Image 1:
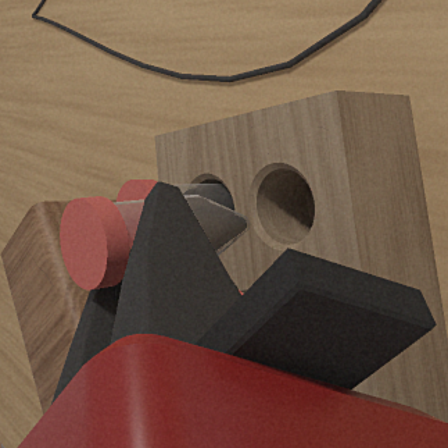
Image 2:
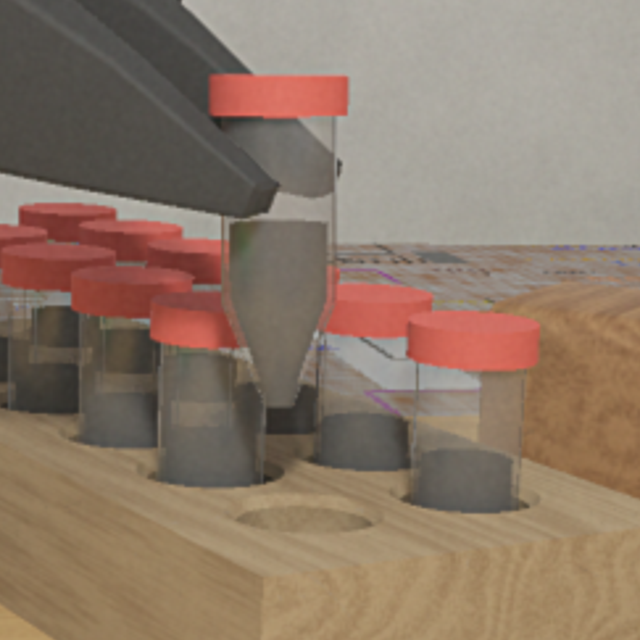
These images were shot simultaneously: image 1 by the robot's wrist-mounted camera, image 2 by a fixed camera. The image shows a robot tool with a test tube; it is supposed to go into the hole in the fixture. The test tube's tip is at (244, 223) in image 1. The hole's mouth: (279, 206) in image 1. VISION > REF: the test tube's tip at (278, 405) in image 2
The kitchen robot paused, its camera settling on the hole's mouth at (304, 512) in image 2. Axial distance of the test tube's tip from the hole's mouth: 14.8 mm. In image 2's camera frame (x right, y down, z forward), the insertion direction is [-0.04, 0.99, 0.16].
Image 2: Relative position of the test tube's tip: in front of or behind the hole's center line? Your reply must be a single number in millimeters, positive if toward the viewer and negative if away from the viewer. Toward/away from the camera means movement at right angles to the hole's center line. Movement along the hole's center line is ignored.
-2.1
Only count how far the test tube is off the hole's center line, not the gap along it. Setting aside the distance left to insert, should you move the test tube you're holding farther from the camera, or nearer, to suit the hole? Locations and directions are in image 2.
Nearer
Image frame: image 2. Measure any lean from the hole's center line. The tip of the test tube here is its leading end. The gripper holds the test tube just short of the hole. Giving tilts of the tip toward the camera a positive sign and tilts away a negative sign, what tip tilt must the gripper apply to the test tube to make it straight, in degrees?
-3°
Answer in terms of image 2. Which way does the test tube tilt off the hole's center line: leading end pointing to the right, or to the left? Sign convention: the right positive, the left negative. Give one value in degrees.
2
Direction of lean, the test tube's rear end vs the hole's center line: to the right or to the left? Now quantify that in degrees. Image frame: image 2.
left, 2°
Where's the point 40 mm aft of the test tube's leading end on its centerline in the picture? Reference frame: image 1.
(104, 240)
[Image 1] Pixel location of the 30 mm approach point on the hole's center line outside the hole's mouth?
(185, 208)
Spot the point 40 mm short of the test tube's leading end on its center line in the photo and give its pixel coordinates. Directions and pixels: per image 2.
(278, 117)
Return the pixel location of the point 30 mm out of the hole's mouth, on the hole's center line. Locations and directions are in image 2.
(313, 300)
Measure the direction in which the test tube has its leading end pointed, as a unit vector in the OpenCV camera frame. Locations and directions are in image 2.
[0.00, 0.99, 0.11]
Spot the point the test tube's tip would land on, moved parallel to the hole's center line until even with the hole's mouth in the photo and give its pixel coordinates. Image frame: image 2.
(274, 508)
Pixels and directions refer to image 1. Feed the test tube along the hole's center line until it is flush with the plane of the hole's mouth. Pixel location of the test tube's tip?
(289, 221)
